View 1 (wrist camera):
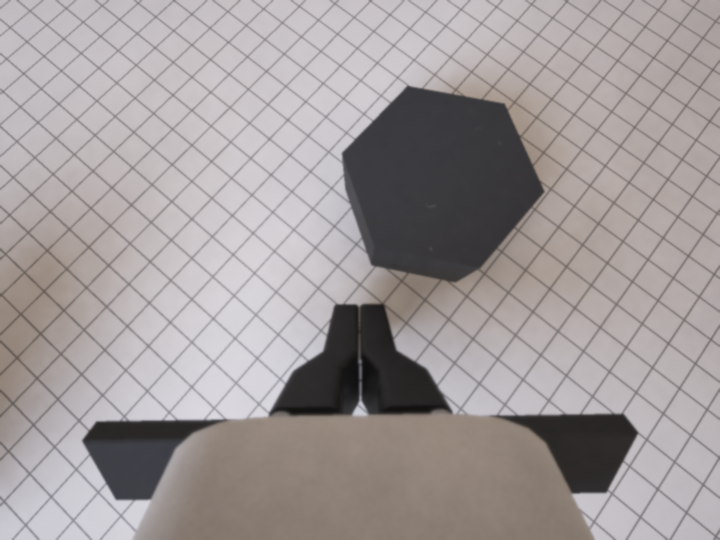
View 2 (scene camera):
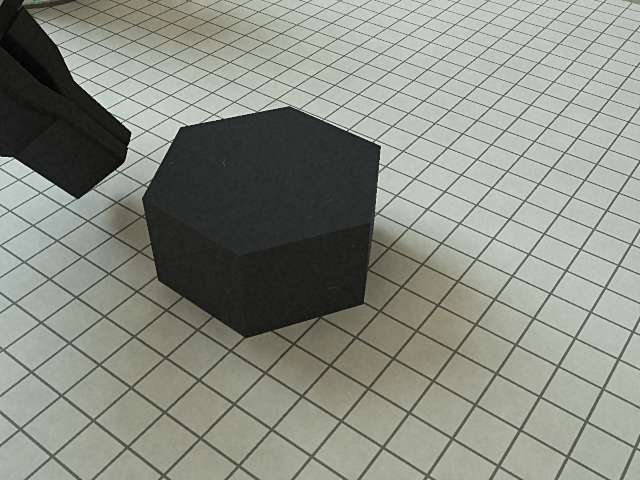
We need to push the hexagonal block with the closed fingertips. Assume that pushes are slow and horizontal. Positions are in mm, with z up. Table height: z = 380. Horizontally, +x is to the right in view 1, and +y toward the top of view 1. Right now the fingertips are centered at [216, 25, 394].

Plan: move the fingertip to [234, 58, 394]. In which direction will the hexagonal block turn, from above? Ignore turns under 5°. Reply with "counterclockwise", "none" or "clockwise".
none
